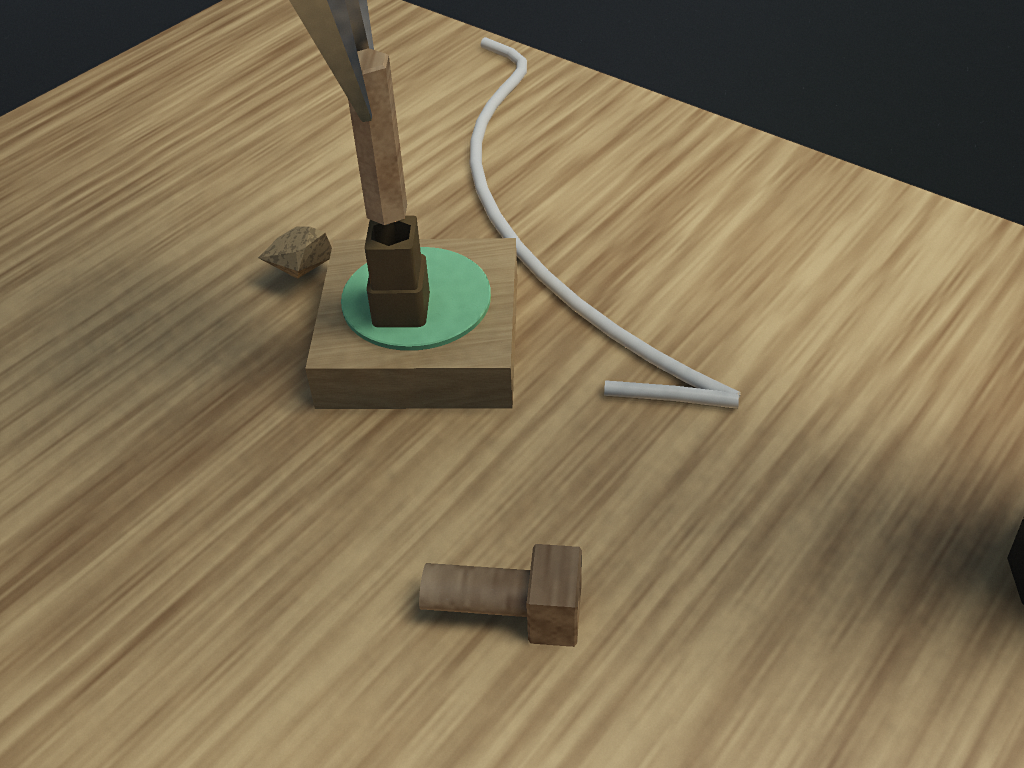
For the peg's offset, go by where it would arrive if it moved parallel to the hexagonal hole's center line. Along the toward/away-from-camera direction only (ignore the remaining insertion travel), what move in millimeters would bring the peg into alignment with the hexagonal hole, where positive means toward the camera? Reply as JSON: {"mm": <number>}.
{"mm": 1.2}
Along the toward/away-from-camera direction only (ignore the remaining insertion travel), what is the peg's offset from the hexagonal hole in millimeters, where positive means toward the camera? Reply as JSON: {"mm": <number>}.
{"mm": -1.2}
